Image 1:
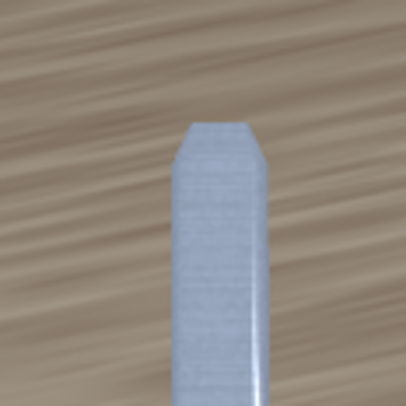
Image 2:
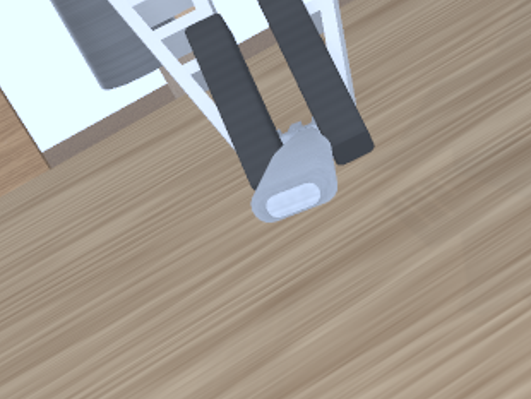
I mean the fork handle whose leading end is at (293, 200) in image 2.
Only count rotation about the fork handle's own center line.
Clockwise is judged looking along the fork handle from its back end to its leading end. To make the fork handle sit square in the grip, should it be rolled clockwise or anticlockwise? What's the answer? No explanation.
Clockwise
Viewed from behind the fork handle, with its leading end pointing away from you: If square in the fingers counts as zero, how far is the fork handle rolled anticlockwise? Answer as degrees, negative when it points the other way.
+6
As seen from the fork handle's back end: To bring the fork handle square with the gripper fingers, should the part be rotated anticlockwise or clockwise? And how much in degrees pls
Clockwise, 6°
